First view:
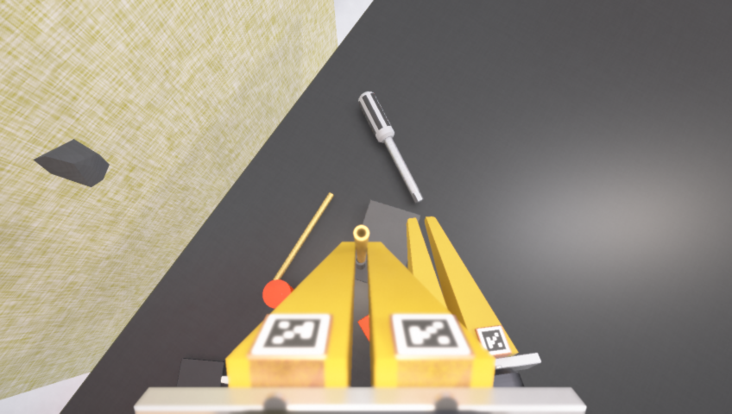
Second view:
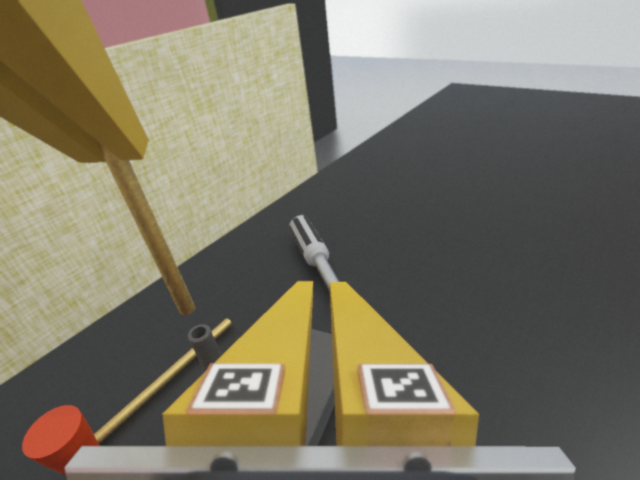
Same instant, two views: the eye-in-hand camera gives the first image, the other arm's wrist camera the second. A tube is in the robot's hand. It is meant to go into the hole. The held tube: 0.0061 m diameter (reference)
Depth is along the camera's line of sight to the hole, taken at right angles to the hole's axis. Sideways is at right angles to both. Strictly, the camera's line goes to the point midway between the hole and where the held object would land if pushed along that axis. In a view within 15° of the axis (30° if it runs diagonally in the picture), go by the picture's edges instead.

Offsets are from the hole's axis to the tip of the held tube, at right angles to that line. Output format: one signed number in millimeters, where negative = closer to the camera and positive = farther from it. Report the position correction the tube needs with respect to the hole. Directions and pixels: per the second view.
1
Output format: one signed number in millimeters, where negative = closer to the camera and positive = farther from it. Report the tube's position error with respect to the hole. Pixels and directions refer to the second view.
-1
